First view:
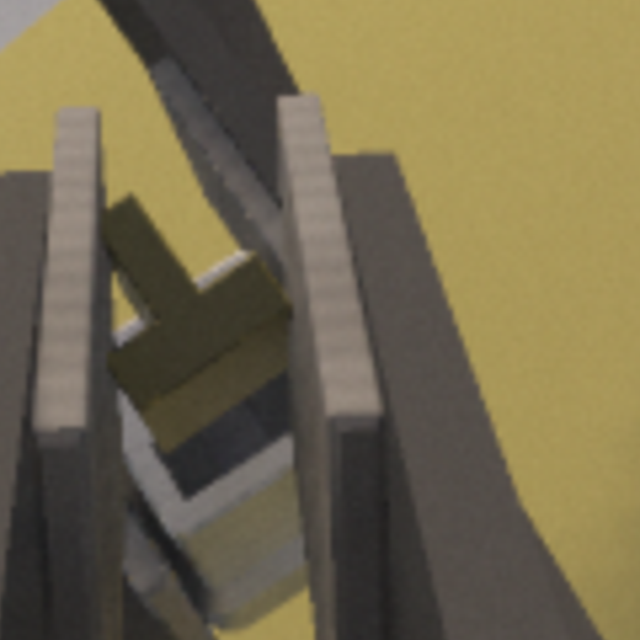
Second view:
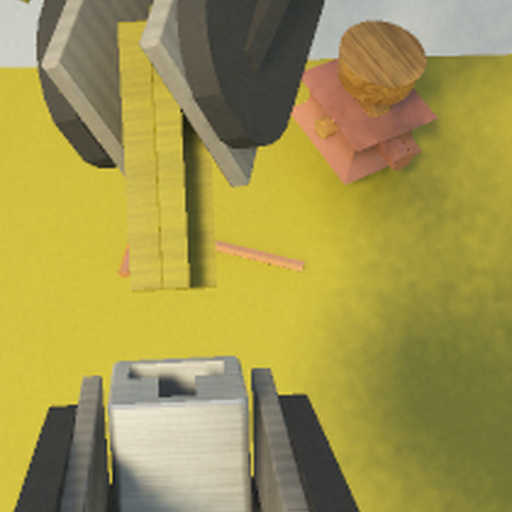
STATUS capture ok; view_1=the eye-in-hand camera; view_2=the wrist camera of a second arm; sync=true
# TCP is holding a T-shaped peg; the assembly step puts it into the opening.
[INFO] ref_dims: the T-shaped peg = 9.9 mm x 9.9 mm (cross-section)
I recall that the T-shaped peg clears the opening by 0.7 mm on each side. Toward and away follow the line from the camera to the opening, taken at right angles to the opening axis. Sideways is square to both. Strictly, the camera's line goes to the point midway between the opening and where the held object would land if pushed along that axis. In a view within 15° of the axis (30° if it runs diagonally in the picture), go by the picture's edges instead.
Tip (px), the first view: (184, 346)
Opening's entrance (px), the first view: (211, 389)
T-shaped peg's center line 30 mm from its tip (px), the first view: (163, 283)
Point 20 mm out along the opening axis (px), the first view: (159, 291)
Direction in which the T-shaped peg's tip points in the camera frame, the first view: [0.07, 0.30, 0.95]
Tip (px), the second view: (174, 289)
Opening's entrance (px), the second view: (176, 378)
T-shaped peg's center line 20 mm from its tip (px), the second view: (166, 111)
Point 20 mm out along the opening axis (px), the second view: (168, 206)
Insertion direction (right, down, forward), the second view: [0.05, 0.96, 0.26]
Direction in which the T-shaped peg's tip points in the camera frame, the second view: [0.05, 1.00, 0.01]
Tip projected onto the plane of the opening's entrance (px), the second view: (179, 378)
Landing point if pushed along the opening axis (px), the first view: (210, 395)

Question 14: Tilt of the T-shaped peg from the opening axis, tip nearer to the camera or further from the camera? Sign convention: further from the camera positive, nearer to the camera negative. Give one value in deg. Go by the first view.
14.5

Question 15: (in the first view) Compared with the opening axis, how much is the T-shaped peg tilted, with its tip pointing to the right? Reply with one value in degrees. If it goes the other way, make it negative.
-1.1

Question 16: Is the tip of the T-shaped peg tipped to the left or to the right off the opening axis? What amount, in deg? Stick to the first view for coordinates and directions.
Left, 1.1 degrees

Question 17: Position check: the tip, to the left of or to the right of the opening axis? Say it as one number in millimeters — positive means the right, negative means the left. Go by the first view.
-0.2

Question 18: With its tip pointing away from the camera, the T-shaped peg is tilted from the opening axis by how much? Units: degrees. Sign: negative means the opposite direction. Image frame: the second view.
-14.5

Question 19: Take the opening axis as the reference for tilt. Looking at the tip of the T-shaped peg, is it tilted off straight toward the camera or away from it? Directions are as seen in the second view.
Toward
